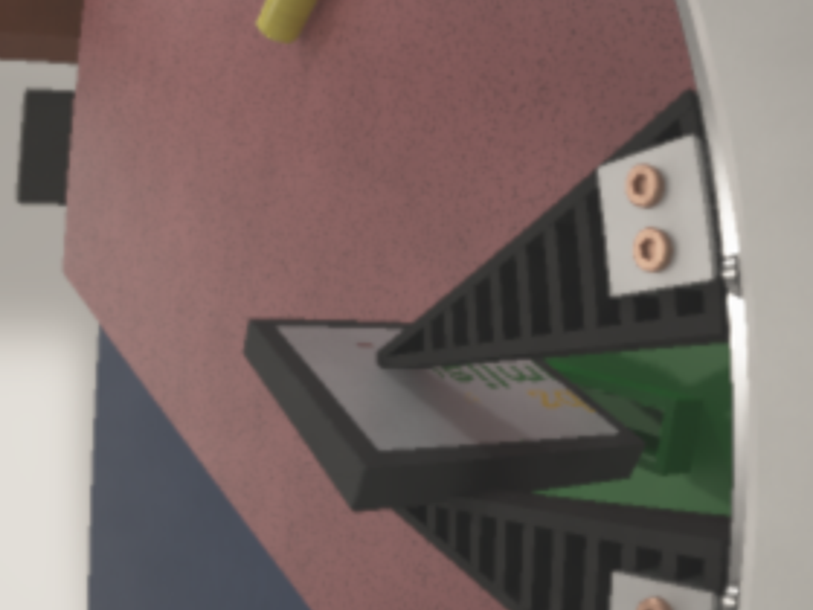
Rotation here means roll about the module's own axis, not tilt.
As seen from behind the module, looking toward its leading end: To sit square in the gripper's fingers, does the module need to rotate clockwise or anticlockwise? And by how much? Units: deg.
Anticlockwise, 31°
